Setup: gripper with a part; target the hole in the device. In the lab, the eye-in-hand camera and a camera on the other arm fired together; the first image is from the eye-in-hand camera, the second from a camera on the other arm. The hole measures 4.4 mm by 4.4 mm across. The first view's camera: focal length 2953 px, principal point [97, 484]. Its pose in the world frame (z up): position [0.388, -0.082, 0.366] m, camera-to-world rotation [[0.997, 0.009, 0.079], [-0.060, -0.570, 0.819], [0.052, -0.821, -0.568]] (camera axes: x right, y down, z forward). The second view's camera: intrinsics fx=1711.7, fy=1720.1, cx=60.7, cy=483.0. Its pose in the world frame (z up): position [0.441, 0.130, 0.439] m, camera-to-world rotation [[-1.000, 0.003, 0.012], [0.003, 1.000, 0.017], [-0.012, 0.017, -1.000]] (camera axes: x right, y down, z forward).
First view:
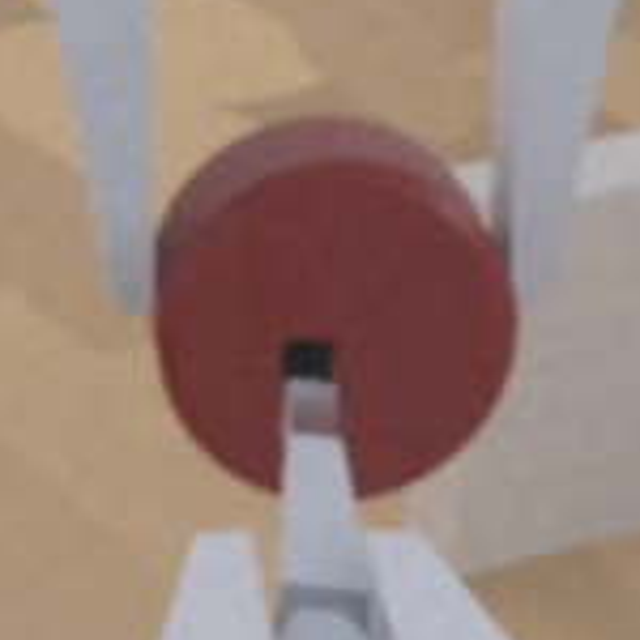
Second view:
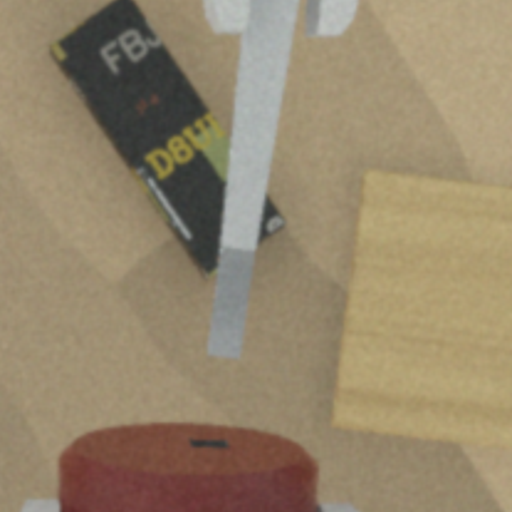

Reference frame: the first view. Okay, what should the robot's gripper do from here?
Swing the part's rear end 5° right, pivoting on its leading end. Turn it 6° counterclockwise, as seen from its rear end. Shift the part 1 mm right and 1 mm farther from the camera. Then slide it straight in.

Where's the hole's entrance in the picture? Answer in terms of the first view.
[308, 364]

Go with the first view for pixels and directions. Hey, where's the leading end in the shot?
[308, 403]

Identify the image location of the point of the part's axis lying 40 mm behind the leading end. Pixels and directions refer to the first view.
[320, 601]

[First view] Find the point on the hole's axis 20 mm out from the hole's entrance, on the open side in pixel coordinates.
[337, 448]

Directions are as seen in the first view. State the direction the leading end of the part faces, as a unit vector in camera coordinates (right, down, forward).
[0.05, -0.37, 0.93]

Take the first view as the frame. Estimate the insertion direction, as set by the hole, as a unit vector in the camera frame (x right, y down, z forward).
[-0.05, -0.37, 0.93]

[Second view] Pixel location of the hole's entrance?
[209, 443]

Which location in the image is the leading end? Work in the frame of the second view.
[223, 354]

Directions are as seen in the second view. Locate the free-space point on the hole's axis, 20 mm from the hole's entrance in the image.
[215, 277]

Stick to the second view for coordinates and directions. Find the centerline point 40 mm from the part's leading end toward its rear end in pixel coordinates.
[270, 5]

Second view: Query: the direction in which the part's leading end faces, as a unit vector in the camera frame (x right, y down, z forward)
[-0.11, 0.96, 0.24]

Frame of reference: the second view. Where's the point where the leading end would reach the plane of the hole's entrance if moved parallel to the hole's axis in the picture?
[219, 444]

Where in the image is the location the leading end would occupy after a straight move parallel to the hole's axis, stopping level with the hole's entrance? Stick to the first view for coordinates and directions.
[294, 359]
